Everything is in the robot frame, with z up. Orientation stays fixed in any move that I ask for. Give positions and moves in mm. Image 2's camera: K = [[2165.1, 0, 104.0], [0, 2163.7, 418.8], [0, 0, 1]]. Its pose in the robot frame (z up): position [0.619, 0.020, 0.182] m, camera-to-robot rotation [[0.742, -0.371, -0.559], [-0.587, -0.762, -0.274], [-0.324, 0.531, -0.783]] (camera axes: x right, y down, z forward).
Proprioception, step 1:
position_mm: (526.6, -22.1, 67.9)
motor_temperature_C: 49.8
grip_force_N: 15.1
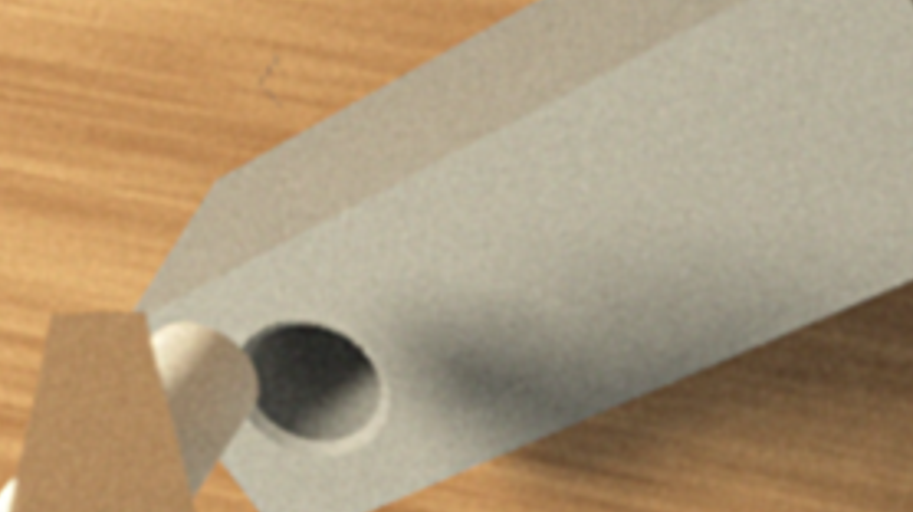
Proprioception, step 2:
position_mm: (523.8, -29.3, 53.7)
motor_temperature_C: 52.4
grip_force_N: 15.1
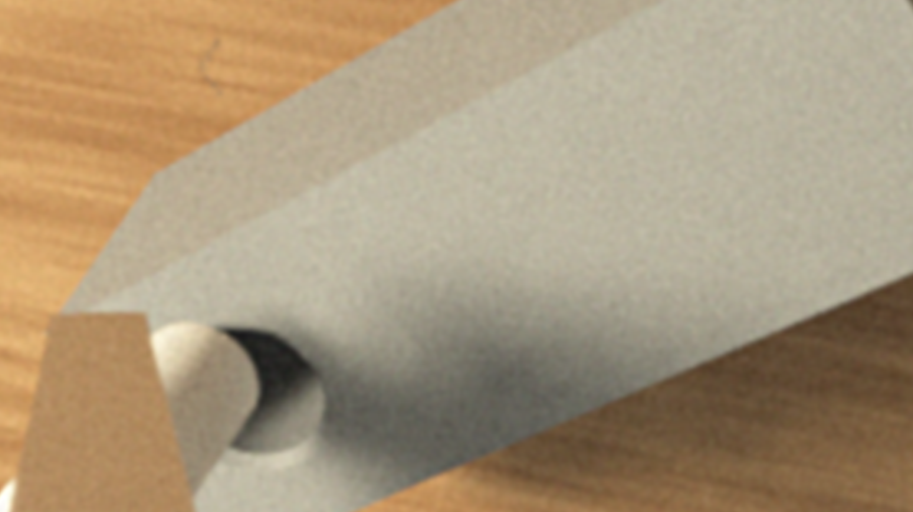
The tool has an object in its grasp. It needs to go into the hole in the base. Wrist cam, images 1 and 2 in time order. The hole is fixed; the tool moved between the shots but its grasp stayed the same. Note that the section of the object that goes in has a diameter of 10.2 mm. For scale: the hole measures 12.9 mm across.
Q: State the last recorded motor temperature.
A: 52.4 C

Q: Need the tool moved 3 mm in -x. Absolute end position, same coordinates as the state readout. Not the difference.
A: (520.8, -29.3, 53.7)

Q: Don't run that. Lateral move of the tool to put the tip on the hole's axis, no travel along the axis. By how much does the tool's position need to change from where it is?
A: (-1.3, -5.8, 0.0)
